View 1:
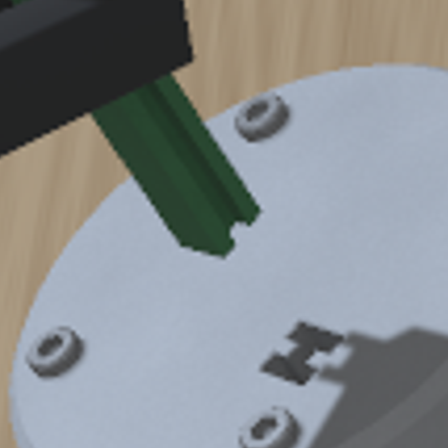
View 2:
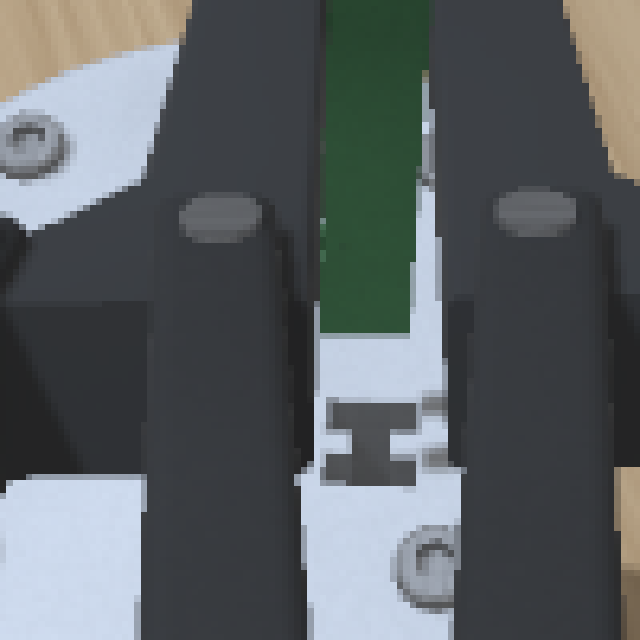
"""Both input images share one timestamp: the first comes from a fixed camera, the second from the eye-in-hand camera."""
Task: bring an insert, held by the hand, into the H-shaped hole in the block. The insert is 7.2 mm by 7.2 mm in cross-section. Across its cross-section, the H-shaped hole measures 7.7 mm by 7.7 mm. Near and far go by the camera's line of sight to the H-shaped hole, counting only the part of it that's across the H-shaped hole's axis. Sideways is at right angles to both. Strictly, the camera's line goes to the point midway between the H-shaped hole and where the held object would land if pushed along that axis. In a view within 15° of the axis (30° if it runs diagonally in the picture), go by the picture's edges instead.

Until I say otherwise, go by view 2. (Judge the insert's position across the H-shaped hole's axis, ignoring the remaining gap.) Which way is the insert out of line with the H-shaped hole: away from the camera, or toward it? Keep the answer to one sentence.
It is out of line away from the camera.

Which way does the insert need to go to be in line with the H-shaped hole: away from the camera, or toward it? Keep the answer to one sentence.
It needs to go toward the camera.

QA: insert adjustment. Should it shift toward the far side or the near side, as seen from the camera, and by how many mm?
Near side, 1 mm

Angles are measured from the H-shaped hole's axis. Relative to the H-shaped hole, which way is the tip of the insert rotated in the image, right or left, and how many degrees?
Left, 2 degrees

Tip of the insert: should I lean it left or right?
Right.

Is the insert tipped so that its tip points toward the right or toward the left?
Its tip points toward the left.
